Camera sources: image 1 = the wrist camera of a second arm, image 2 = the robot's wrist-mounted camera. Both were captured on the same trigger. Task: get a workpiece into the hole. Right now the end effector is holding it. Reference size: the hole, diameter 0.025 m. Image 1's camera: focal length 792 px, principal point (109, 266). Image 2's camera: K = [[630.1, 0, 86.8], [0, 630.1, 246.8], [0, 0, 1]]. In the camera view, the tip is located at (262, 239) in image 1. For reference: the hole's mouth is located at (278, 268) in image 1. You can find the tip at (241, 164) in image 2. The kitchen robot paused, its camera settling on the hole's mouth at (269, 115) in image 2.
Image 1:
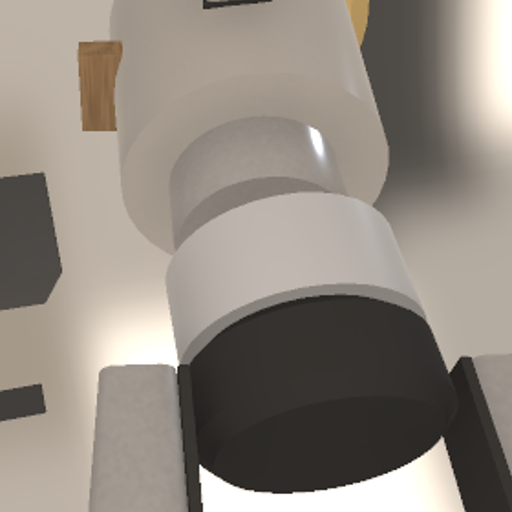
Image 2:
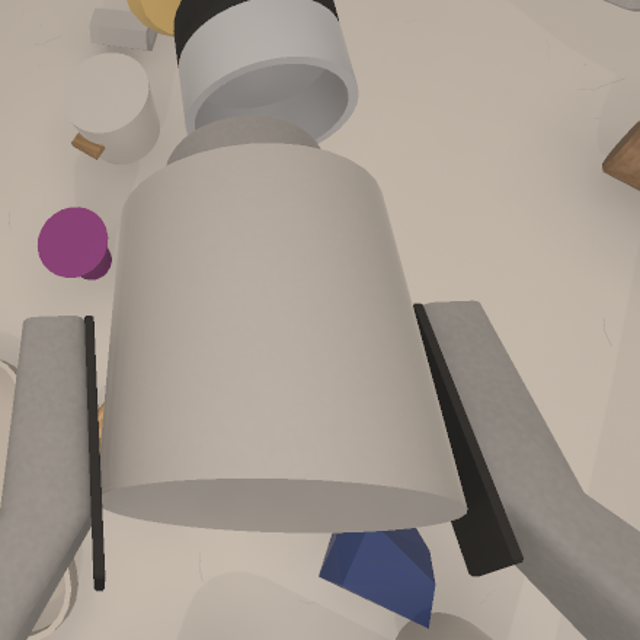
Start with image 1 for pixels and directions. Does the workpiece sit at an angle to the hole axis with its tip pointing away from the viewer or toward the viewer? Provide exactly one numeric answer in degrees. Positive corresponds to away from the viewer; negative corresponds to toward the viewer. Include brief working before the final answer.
Tip at (262, 239)
50 mm back along its center line: (226, 35)
If it were straight, that would be at (203, 17)
The difference has a component of 22.9 px away from the viewer
At about 4.58 px/mm, that's 22.9 / 4.58 = 5.0 mm
Its rear end leans asin(5.0 / 50) = 6° that way, so its tip points toward the viewer
=> -6
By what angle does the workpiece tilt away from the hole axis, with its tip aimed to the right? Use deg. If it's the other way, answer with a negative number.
-3
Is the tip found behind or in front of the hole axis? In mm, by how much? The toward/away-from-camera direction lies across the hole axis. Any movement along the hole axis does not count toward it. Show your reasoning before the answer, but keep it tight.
Image 1: tip at (262, 239), hole at (278, 268)
Image 2: tip at (241, 164), hole at (269, 115)
Let g be the gap along the axis, d the offset away from image 1's camera, and s the offset to the right in image 1
s ≈ -0.9 mm
In image 1 it looks 4.4 mm out along the axis: 0.83 g - 0.56 d = 4.4
In image 2 it looks -5.7 mm across the axis (right is positive): -0.89 d + 0.45 s = -5.7
Solving: g = 9.3 mm, d = 5.9 mm
=> Behind, 5.9 mm
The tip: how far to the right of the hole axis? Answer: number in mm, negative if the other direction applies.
-0.9
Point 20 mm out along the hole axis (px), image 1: (246, 154)
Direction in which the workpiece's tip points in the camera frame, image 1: [0.00, 0.75, -0.66]
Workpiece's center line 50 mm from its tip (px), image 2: (267, 492)
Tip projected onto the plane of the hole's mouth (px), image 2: (233, 117)
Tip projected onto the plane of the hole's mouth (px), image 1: (277, 295)
